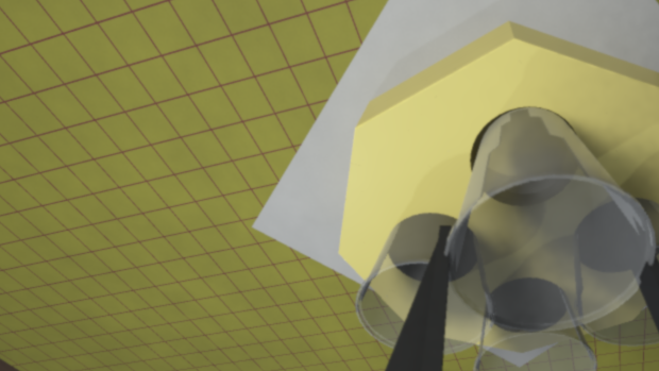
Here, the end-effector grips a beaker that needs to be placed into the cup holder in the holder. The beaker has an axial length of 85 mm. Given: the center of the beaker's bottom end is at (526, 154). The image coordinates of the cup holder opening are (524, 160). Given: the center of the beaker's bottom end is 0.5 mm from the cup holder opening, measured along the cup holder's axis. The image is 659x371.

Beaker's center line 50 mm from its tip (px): (537, 209)
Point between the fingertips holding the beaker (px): (539, 234)
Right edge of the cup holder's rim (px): (580, 147)
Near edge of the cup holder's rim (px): (513, 108)
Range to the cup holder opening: 22.0 cm
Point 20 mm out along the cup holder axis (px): (528, 180)
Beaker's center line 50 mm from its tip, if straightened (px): (538, 209)
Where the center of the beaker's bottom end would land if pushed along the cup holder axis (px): (526, 153)

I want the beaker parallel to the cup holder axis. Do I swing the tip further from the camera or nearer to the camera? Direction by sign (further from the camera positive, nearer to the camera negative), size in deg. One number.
0

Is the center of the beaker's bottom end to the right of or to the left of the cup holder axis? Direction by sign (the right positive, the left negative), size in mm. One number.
1.6

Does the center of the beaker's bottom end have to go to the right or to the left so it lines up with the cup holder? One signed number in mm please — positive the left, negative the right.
1.6

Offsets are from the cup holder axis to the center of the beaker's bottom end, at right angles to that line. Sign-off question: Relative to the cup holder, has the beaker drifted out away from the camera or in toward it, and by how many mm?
In toward the camera, 3.5 mm

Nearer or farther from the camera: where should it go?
farther
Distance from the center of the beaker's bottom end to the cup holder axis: 3.9 mm
